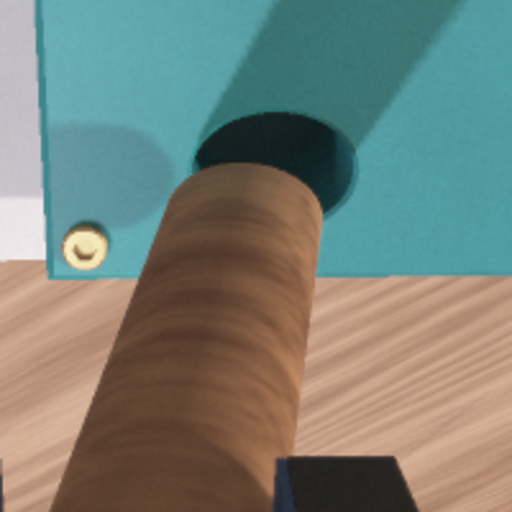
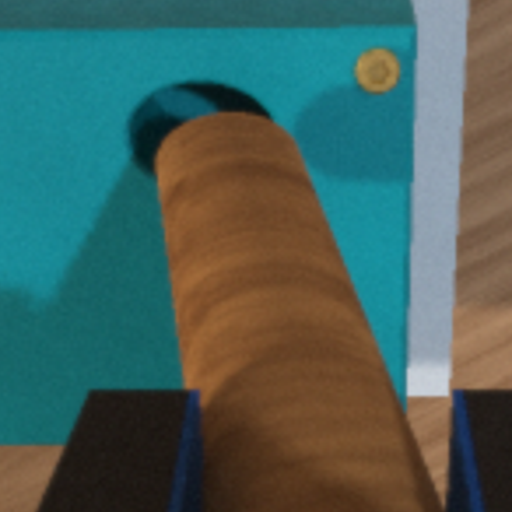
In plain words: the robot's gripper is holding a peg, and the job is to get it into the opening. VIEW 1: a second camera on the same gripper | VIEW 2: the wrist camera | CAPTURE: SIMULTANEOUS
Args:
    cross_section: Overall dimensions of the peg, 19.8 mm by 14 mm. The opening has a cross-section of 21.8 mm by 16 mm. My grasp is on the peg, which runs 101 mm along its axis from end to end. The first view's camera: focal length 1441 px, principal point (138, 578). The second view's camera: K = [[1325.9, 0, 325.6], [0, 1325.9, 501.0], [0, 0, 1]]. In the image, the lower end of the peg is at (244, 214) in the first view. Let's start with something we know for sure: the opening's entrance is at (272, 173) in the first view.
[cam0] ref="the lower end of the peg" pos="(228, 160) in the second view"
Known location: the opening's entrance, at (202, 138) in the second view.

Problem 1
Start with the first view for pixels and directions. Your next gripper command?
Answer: Tilt the peg's rear end 8 deg right, pivoting on its tip. Move the peg 4.6 mm right. Then slide it straight in.
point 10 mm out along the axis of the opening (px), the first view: (278, 198)
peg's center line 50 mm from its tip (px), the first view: (199, 393)
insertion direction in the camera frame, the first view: [0.00, -0.56, 0.83]
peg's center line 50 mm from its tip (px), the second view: (269, 317)
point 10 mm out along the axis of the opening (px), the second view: (197, 162)
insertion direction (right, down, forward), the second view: [0.00, -0.56, 0.83]
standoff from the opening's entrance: 12.5 mm
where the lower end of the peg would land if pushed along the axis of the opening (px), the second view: (233, 130)
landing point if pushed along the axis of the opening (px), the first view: (238, 182)
